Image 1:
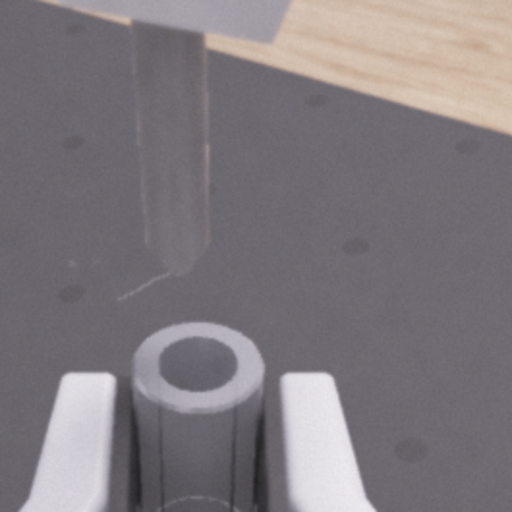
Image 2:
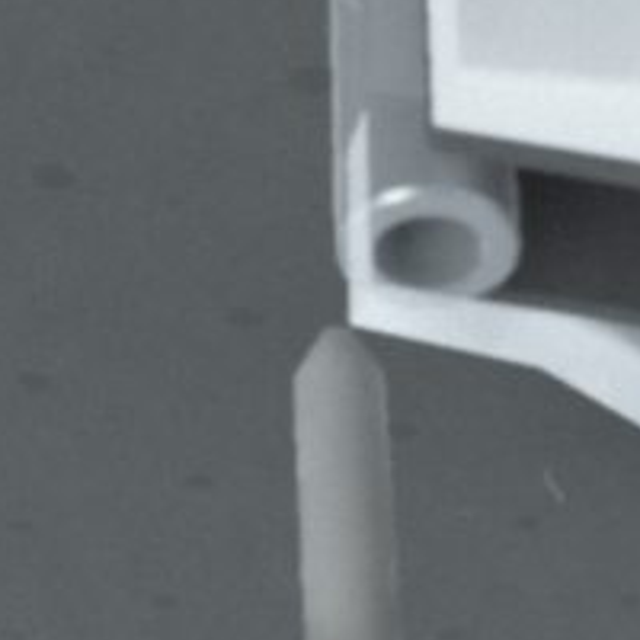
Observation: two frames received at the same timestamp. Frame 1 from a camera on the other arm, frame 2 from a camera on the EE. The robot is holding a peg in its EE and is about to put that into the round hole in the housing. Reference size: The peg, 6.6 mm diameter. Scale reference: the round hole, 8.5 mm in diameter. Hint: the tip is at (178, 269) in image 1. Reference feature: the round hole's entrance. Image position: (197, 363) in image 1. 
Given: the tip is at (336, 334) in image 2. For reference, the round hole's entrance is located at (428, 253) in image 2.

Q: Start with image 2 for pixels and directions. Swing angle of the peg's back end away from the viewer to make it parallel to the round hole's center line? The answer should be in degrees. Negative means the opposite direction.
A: -2
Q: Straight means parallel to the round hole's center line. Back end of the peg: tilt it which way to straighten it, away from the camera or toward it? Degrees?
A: Toward the camera, 2°
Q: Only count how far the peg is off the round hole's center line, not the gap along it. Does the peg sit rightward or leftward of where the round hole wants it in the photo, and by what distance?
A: Leftward, 6.9 mm
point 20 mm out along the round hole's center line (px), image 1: (197, 206)
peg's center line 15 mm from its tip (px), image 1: (173, 148)
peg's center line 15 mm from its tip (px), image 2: (346, 513)
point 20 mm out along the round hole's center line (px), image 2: (438, 480)
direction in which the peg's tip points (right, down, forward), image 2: [-0.06, -0.92, 0.39]
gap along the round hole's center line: 7.2 mm
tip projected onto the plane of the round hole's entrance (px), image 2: (335, 256)
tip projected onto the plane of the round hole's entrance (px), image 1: (179, 321)
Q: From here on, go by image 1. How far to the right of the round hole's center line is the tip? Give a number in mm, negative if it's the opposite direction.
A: -1.9
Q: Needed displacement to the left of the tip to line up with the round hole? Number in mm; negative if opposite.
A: -1.9
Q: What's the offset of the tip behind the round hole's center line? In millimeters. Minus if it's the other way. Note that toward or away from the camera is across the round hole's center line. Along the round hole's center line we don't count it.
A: 6.7
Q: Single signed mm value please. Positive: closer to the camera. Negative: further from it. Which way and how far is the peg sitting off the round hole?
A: -6.7
